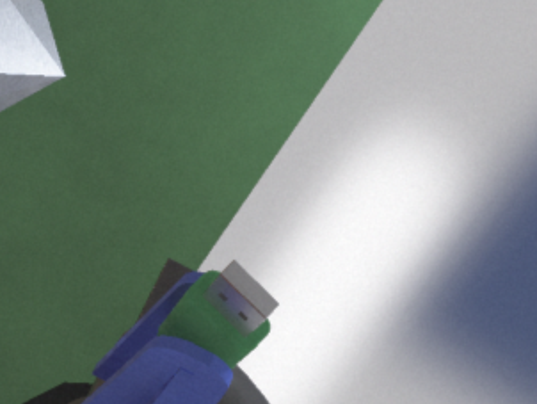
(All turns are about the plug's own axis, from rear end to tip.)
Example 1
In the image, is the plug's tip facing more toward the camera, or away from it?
toward

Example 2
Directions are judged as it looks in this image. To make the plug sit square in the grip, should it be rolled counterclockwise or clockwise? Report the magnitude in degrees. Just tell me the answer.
counterclockwise, 18.5°

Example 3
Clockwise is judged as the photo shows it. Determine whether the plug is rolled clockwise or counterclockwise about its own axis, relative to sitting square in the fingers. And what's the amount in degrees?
clockwise, 18.5°

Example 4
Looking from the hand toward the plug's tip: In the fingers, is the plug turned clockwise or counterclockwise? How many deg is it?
counterclockwise, 18.5°

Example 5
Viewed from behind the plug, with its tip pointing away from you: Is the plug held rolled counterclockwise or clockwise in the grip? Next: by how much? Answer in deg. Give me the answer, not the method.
counterclockwise, 18.5°
